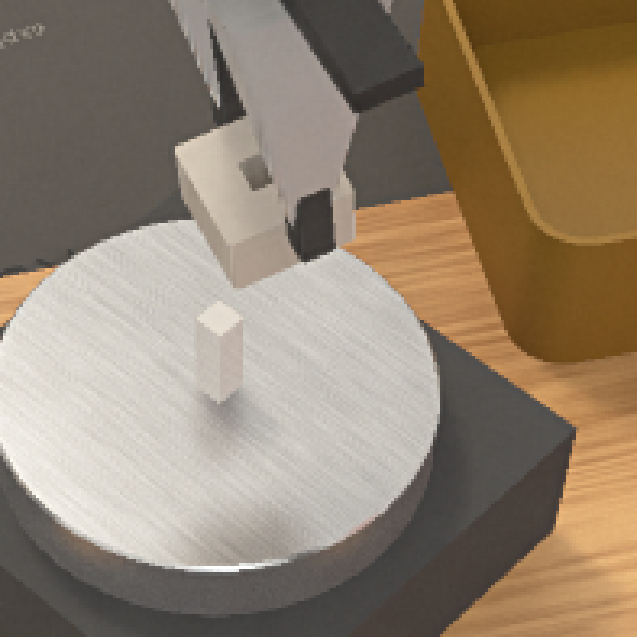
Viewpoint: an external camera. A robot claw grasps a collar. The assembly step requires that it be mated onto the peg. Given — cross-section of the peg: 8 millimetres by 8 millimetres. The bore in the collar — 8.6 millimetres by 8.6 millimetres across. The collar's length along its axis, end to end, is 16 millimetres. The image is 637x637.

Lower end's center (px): [268, 216]
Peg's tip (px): [219, 318]
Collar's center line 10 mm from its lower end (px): [265, 188]
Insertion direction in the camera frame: [0.02, 0.51, 0.86]
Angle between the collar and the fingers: 3.2°
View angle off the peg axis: 41.2°
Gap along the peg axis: 40.2 mm
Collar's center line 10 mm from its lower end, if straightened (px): [269, 184]
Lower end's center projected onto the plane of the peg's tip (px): [264, 336]
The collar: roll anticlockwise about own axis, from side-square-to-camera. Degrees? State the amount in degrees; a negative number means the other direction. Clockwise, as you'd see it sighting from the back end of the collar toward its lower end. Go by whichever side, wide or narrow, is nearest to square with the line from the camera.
19.4
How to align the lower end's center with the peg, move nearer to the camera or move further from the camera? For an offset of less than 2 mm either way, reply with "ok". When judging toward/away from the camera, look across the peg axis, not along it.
Further
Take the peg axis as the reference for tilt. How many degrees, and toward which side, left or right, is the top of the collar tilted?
5.5 degrees, left
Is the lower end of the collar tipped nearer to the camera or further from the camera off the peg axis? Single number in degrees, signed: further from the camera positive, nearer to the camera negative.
6.1
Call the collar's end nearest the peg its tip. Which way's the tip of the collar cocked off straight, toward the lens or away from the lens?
Away
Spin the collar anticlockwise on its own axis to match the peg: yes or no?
Yes
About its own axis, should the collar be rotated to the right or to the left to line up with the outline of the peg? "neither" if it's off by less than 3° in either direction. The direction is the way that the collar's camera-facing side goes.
Right
